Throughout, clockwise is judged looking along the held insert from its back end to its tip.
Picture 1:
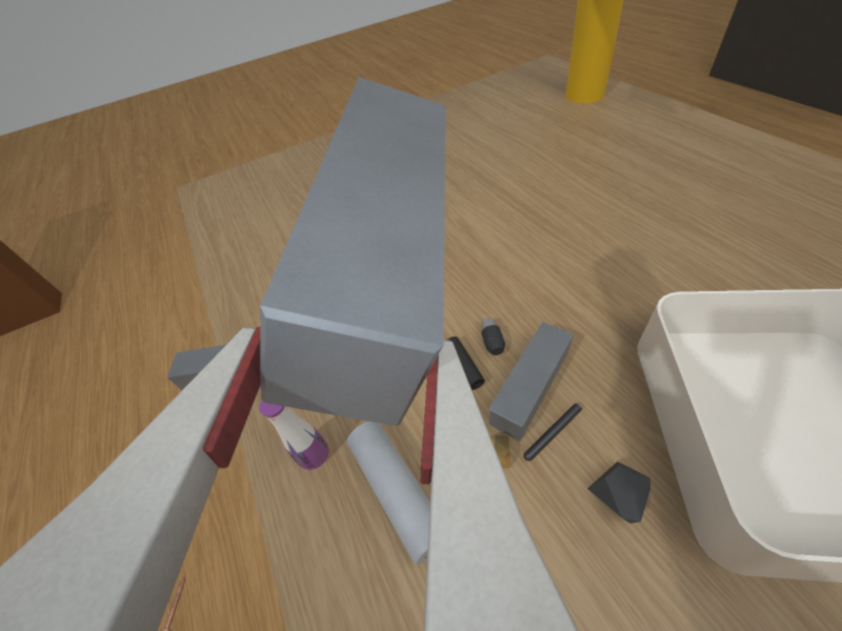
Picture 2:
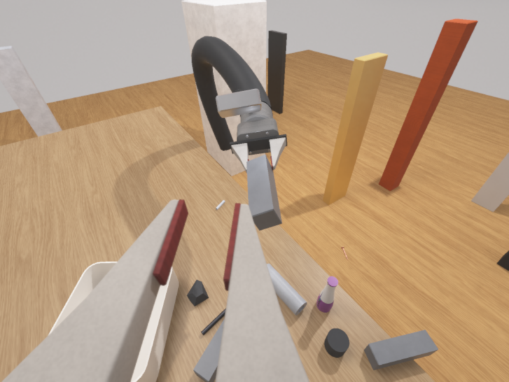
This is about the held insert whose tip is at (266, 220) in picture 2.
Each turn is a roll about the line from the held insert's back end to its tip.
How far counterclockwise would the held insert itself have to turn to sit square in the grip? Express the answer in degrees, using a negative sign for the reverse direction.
15
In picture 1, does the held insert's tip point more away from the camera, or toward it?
Away
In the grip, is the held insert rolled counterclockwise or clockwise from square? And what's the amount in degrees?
15 deg clockwise
